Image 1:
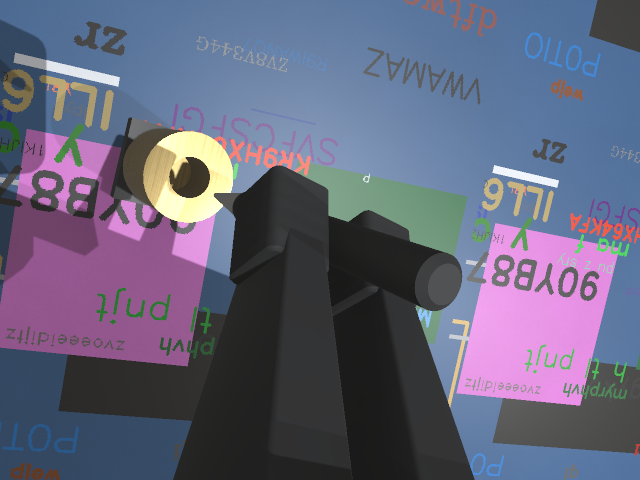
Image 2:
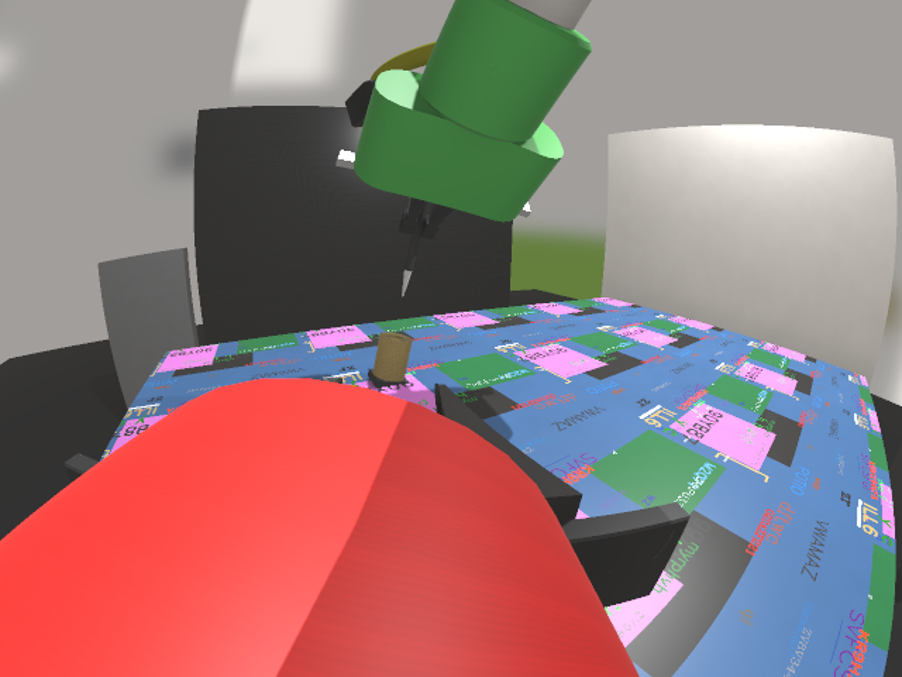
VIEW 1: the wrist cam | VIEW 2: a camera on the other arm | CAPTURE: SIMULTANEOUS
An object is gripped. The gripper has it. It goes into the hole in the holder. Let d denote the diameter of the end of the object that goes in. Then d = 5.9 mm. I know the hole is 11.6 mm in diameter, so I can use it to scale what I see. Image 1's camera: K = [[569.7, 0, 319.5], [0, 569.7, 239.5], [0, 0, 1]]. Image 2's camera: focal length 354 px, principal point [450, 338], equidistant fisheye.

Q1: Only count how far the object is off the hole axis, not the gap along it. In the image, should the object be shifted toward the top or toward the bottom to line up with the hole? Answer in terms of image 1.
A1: Toward the top
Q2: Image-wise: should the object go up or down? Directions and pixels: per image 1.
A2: Up
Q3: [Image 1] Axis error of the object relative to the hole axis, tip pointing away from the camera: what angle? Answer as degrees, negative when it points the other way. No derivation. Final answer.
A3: 0
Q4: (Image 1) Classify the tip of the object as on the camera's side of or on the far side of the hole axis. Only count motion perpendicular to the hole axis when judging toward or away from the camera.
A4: camera's side
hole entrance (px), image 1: [189, 177]
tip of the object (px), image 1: [215, 195]
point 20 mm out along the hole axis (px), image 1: [212, 185]
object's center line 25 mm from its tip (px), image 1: [256, 211]
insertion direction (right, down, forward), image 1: [-0.47, -0.19, 0.86]
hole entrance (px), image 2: [396, 336]
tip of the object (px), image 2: [402, 296]
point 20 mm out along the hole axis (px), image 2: [401, 311]
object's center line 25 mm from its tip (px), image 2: [409, 263]
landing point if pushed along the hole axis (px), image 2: [394, 337]
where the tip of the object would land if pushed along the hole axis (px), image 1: [180, 181]
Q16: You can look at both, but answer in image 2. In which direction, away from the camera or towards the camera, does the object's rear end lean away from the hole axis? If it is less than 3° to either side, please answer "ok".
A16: ok
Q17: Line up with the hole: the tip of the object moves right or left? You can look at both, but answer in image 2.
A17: right
